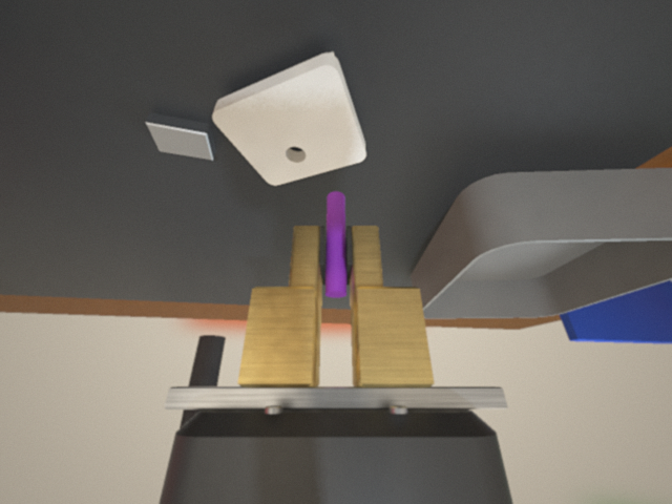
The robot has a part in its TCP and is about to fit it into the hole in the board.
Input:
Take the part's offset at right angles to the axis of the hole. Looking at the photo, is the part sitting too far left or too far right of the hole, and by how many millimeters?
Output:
Too far right, 20 mm

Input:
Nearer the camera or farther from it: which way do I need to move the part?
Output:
Nearer the camera.

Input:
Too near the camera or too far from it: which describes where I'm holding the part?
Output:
Too far from it.
